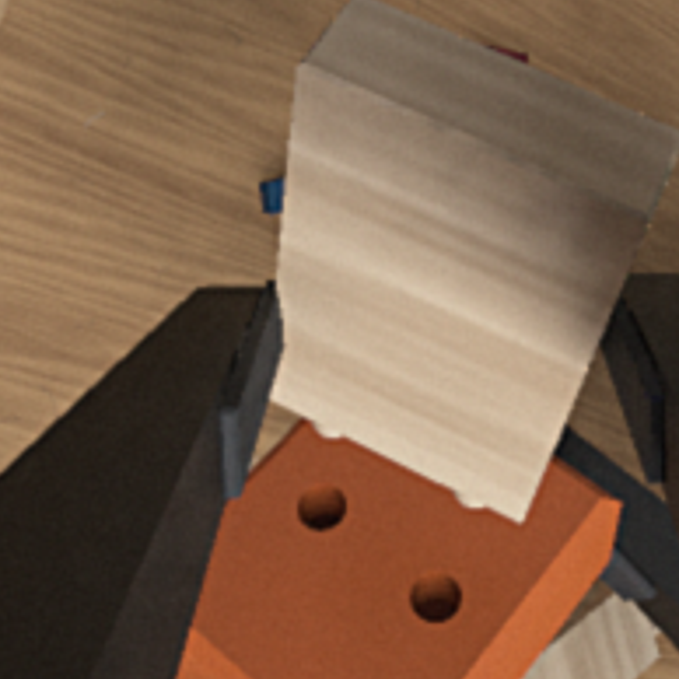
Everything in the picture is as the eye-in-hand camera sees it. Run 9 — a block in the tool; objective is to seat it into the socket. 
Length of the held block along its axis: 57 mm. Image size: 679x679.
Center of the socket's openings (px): (377, 551)
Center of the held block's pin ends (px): (402, 453)
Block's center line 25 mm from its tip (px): (435, 326)
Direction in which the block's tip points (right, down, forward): [-0.15, 0.67, 0.72]
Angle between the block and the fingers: 51°
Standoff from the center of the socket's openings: 14.0 mm
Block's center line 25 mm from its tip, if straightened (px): (399, 314)
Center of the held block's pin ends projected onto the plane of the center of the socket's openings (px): (404, 518)

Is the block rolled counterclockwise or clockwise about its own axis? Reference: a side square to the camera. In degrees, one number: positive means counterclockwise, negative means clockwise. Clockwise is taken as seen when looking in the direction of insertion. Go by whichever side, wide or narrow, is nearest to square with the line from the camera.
-12

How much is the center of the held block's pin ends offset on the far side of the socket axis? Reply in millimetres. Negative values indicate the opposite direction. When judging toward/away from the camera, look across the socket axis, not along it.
3.6

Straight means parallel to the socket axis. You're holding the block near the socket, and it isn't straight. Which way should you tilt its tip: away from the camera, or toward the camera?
toward

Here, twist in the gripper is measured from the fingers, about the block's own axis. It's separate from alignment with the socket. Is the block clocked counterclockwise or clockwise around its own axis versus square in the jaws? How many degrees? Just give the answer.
26° clockwise

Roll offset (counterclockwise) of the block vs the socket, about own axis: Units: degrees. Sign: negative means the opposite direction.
14

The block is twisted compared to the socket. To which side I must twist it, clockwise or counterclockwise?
Clockwise
